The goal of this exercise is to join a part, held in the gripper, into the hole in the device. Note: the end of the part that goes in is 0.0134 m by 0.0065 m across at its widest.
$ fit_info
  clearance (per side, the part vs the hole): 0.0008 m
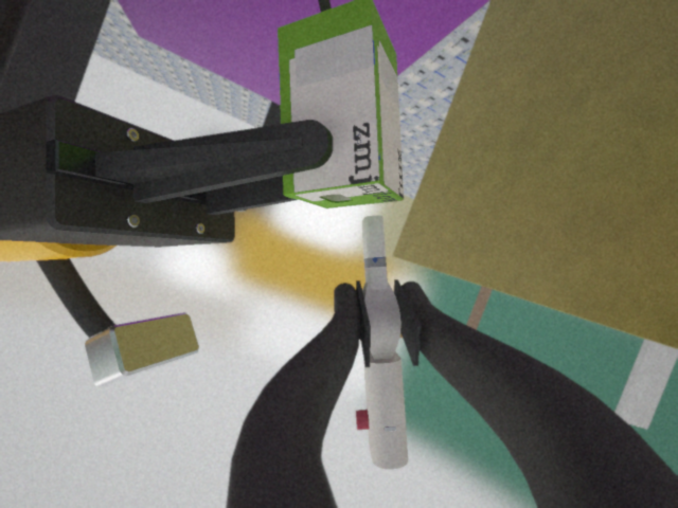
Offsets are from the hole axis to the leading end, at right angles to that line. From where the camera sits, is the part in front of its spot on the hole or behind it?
behind
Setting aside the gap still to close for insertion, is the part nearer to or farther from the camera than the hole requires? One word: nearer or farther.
farther
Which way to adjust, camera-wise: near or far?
Near.
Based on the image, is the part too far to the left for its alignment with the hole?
No
